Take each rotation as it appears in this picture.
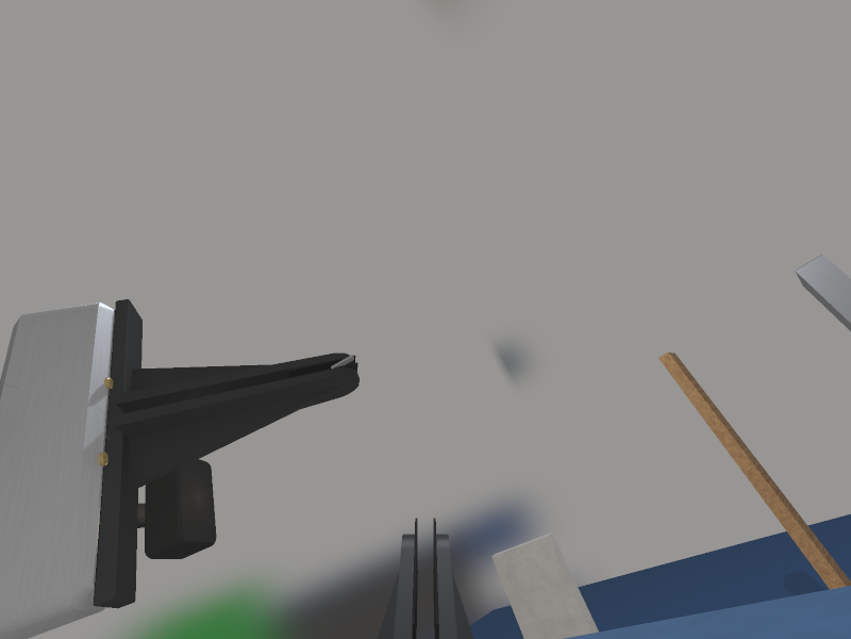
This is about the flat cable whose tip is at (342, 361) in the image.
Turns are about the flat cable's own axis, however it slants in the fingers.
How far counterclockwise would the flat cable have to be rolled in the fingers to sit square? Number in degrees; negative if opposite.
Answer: -17
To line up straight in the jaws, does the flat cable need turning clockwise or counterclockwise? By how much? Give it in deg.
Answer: 17° clockwise
